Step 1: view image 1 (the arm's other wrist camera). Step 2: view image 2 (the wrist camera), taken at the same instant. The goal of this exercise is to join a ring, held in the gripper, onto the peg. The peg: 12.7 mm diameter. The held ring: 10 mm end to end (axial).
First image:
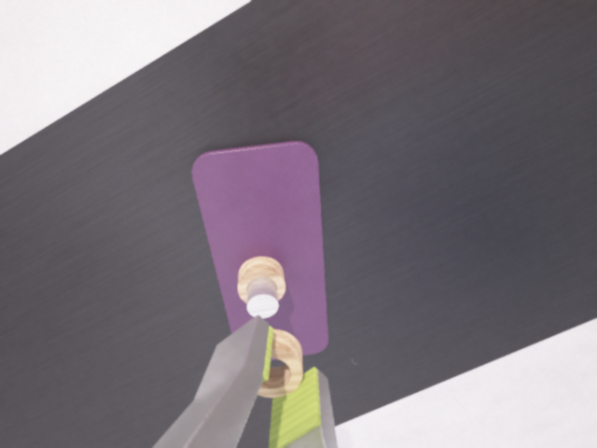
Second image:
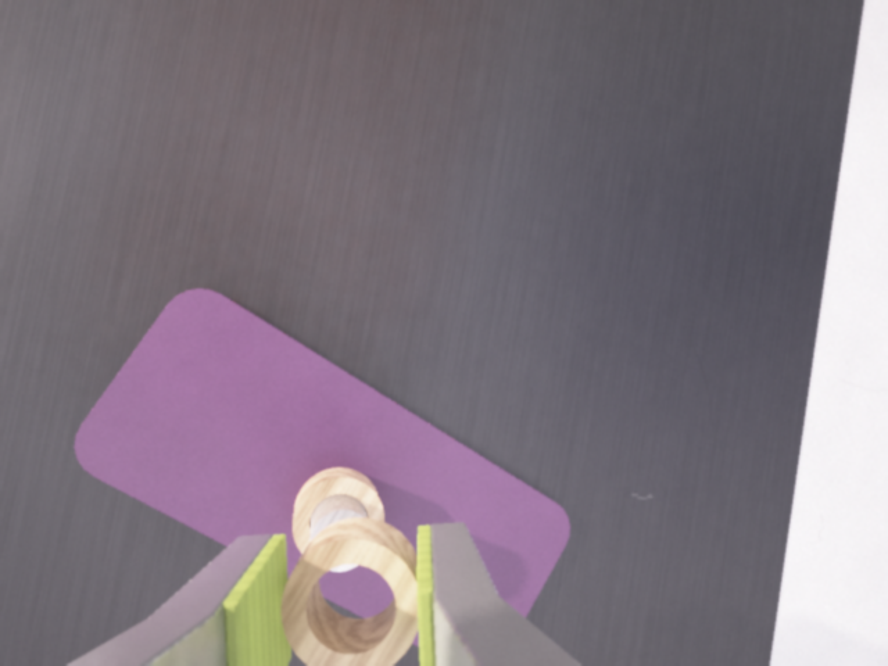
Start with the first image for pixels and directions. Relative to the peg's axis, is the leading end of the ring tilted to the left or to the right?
right

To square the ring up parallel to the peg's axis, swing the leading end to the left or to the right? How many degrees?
left, 7°

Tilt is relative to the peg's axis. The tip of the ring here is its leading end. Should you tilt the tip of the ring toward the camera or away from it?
toward
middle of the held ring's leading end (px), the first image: (273, 352)
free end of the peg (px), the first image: (262, 306)
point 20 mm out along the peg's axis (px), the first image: (264, 345)
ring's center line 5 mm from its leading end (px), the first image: (272, 363)
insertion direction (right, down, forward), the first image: [-0.12, -0.50, 0.86]
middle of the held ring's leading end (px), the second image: (359, 578)
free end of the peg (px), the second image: (341, 540)
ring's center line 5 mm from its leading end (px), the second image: (355, 593)
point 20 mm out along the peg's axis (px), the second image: (346, 583)
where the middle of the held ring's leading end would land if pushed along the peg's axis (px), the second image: (350, 529)
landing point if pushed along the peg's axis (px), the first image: (269, 306)
